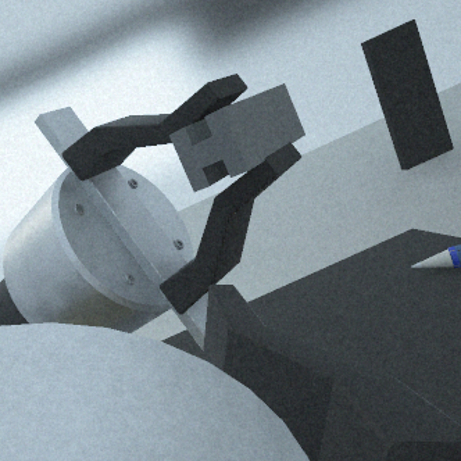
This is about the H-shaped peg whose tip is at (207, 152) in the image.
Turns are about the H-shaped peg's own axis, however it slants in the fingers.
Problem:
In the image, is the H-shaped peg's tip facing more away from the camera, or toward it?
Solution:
toward
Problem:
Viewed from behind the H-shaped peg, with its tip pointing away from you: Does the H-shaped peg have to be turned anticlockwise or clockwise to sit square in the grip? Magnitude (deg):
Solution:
15° clockwise
